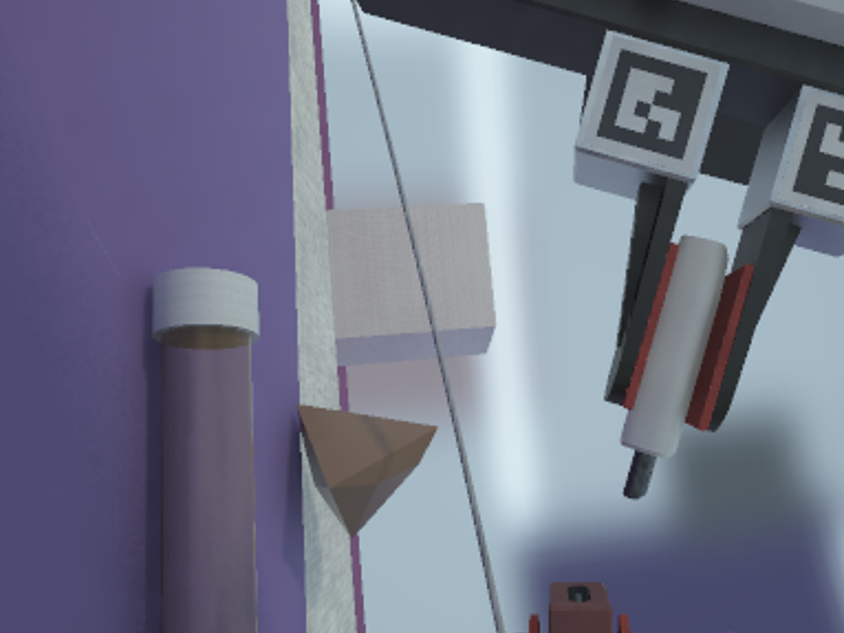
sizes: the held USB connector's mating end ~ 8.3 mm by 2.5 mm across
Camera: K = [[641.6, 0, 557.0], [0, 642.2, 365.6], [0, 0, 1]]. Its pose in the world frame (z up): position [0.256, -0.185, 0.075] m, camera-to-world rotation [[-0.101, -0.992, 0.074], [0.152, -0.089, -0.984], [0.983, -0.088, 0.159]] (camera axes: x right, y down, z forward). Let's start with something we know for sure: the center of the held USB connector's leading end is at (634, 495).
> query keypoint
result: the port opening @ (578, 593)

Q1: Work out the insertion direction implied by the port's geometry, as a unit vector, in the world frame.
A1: [-0.99, 0.00, -0.10]
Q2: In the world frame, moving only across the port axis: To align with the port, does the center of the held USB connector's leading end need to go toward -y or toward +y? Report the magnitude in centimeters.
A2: 0.0 cm
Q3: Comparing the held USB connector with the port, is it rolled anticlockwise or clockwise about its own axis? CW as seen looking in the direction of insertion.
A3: Clockwise
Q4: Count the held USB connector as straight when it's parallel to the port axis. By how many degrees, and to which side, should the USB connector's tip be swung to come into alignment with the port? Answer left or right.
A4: 16 degrees, right
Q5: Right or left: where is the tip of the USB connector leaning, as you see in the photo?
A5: left
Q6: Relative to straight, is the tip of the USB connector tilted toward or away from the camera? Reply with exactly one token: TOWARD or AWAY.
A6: AWAY
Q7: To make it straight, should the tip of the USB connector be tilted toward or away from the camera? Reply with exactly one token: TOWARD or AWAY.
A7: TOWARD
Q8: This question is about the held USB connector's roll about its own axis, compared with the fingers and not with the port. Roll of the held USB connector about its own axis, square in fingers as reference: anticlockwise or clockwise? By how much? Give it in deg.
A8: Clockwise, 18°
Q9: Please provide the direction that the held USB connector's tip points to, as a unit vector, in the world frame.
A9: [-0.93, -0.14, -0.35]
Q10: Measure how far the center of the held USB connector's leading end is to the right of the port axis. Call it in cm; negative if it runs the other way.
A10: 0.8
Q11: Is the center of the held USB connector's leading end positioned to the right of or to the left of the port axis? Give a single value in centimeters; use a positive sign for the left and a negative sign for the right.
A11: -0.8
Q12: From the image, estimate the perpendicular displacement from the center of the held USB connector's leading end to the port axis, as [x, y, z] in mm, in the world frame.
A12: [0.8, -0.4, -8.2]
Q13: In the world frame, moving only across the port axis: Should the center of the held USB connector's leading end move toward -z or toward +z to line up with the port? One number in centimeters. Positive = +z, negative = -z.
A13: -0.8
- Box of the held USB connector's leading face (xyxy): [622, 490, 645, 500]
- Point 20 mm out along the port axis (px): (578, 453)
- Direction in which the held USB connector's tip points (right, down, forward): [-0.28, 0.96, 0.01]
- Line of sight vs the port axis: 76°
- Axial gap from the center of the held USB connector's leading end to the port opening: 1.4 cm
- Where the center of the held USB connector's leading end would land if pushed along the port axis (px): (635, 591)
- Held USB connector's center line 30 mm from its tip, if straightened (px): (632, 294)
